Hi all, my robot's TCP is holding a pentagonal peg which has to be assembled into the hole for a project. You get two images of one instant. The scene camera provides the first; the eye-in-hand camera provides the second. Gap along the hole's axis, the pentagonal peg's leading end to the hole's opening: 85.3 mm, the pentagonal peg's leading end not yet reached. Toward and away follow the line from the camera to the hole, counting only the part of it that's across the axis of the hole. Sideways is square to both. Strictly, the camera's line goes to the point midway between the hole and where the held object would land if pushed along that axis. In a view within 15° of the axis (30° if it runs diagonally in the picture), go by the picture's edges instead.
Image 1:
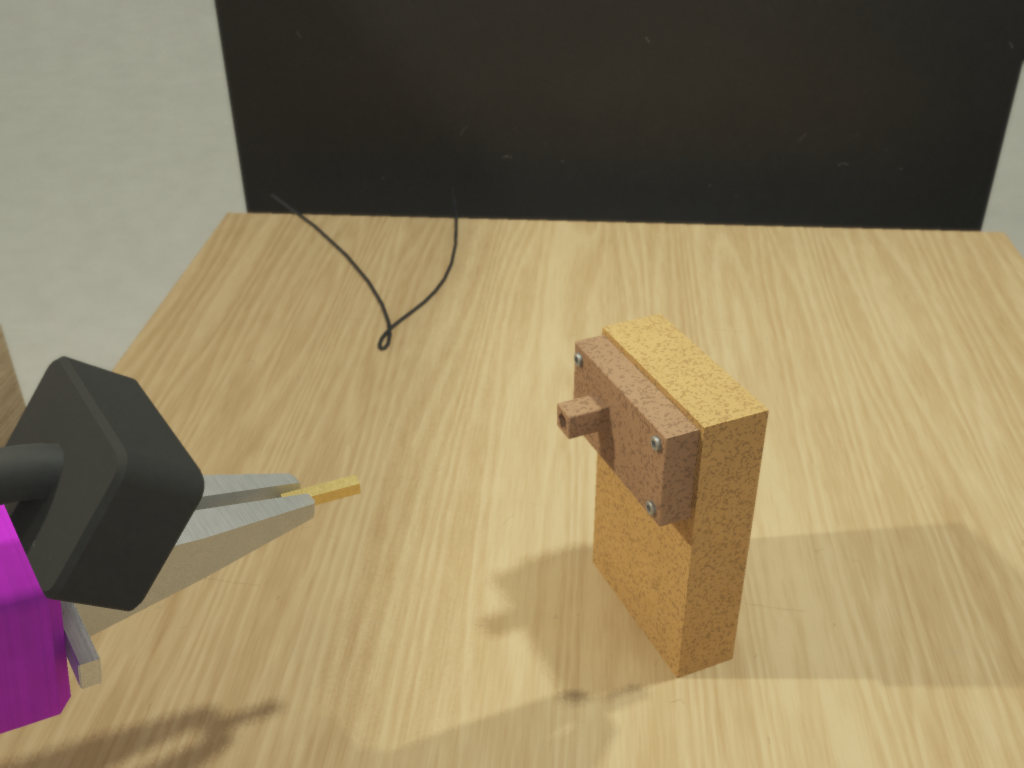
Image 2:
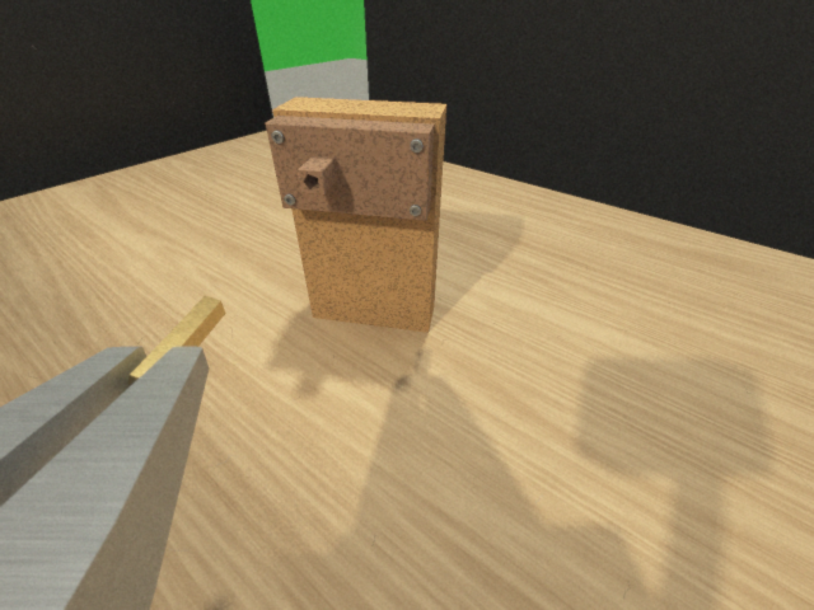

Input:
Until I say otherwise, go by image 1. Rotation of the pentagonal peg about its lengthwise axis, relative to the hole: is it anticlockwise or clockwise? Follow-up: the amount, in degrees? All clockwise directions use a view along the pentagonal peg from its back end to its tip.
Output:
anticlockwise, 1°
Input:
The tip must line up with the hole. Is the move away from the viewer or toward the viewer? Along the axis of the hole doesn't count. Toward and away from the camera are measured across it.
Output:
away
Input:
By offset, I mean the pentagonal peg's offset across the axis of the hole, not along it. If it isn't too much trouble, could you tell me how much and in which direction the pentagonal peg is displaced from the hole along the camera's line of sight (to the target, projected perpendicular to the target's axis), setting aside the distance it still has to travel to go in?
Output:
4 mm toward the camera
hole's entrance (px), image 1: (562, 421)
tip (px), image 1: (357, 483)
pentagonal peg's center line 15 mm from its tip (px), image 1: (317, 494)
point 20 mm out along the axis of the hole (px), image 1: (516, 433)
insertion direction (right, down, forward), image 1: [0.92, -0.22, 0.33]
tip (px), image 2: (213, 306)
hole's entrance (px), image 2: (311, 182)
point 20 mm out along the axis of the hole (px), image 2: (292, 201)
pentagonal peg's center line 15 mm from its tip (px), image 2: (178, 344)
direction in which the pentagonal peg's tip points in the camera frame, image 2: [0.17, -0.61, 0.77]
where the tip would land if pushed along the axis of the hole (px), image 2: (323, 183)
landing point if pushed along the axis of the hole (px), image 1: (568, 429)
